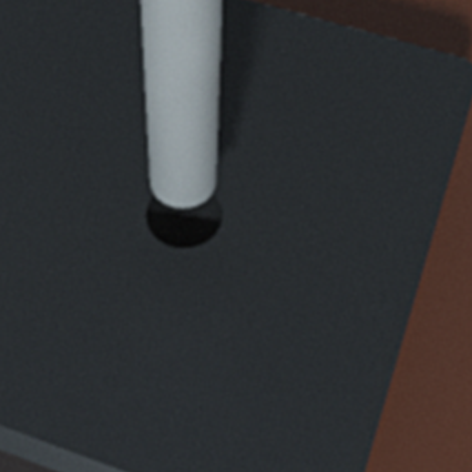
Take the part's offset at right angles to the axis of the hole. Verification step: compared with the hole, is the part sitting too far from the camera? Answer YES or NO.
NO
